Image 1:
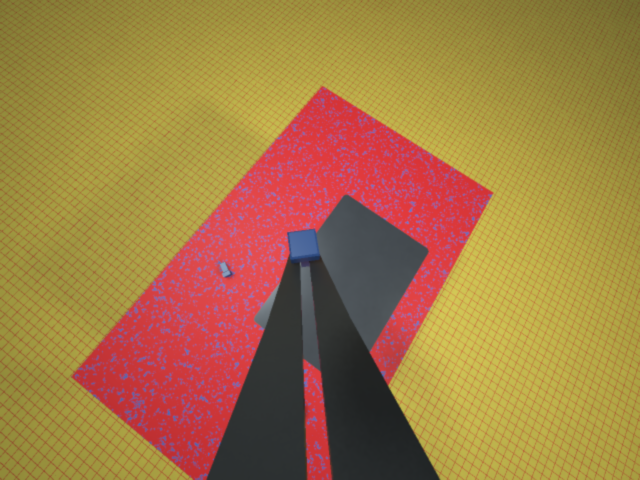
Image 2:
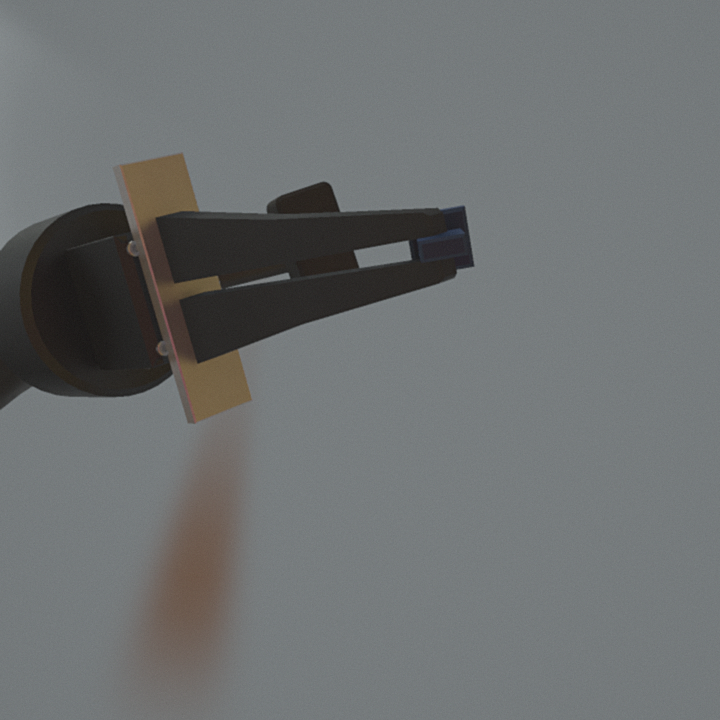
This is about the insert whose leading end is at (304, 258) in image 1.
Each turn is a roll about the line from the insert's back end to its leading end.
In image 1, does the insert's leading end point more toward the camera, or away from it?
away

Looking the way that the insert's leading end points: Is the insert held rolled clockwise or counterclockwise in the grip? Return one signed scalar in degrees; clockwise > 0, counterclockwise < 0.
-4

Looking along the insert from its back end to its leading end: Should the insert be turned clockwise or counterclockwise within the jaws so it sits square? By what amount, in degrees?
clockwise, 4 degrees

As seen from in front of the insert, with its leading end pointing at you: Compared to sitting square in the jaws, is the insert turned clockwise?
yes

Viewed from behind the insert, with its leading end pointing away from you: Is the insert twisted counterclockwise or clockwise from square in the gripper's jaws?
counterclockwise
